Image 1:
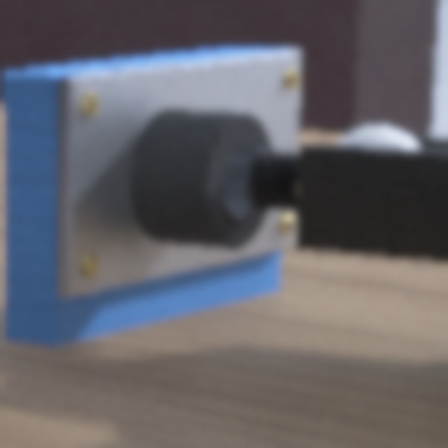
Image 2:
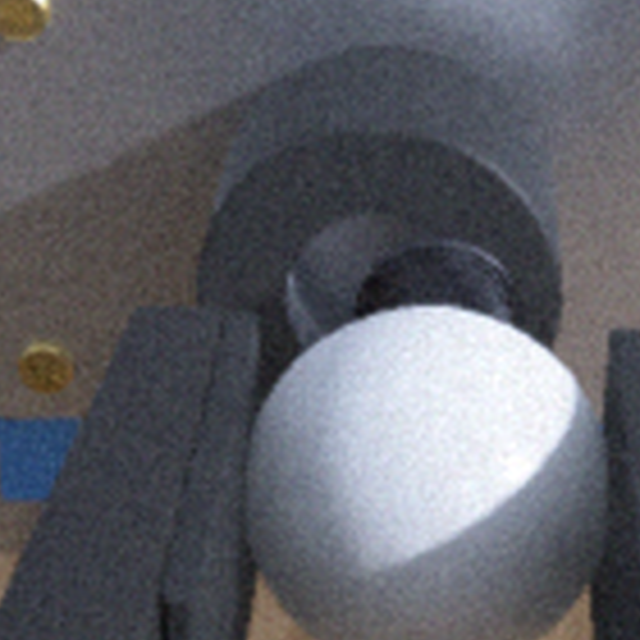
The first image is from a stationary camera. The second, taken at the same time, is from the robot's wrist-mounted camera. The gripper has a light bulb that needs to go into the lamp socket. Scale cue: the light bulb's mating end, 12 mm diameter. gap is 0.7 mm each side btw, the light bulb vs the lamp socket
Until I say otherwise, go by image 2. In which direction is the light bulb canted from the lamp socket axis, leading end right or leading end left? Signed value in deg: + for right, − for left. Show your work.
Leading end at (437, 309)
30 mm back along its center line: (425, 527)
If it were straight, that would be at (429, 525)
The difference has a component of 3.5 px left
At about 16.88 px/mm, that's 3.5 / 16.88 = 0.2 mm
Its tail end leans asin(0.2 / 30) = 0° that way
Answer: 0
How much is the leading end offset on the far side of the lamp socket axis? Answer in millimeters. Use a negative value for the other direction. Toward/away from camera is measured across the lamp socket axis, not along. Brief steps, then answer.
Image 2: leading end at (437, 309), lamp socket at (379, 299)
Image 1: leading end at (260, 179), lamp socket at (241, 181)
Let g be the gap along the axis, d the offset away from image 2's camera, and s the offset to the right in image 2
s ≈ 4.2 mm
In image 2 it looks 0.3 mm out along the axis: 0.42 g + 0.91 d - 0.03 s = 0.3
In image 1 it looks 3.6 mm out along the axis: 0.86 g + 0.04 d + 0.52 s = 3.6
Solving: g = 1.7 mm, d = -0.3 mm
Answer: -0.3
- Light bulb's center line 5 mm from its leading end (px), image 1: (281, 180)
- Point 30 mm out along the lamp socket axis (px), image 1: (375, 190)
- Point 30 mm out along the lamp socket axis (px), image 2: (359, 511)
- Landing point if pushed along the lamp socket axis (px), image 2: (437, 299)
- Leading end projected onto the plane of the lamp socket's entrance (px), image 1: (252, 178)
